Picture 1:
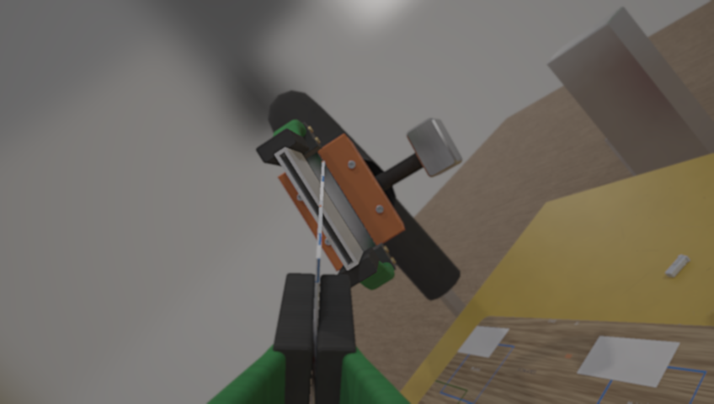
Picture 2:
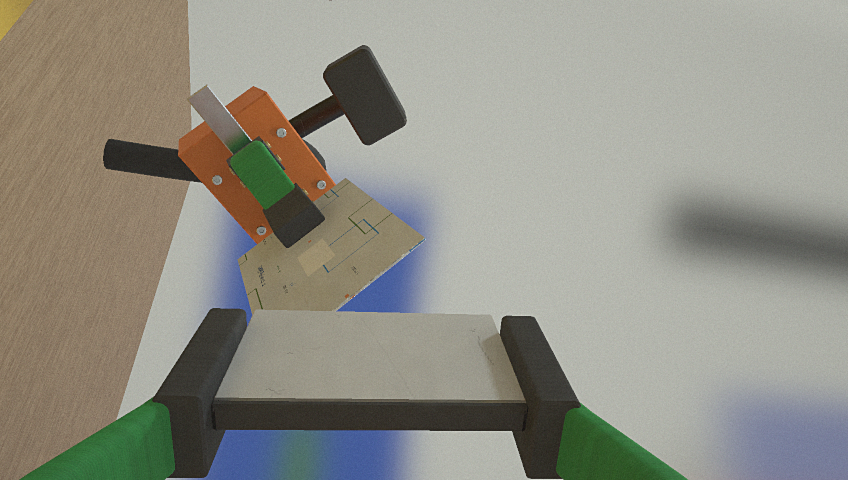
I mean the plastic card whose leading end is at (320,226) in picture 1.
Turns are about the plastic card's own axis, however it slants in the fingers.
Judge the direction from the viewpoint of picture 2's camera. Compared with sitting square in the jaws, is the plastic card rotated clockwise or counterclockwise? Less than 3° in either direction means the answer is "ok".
ok
